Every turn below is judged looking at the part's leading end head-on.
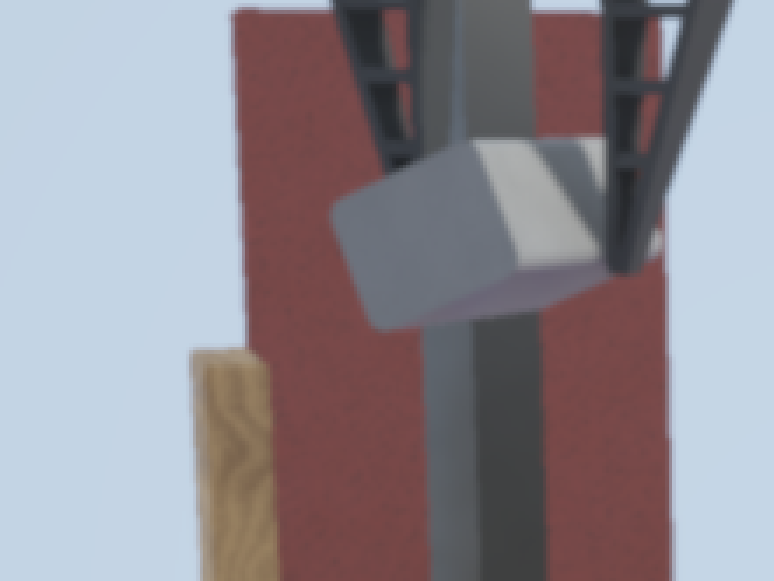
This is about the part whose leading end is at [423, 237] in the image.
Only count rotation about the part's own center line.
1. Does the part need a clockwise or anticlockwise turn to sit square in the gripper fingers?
Clockwise
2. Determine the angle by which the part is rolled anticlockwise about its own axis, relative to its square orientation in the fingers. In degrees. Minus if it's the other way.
24
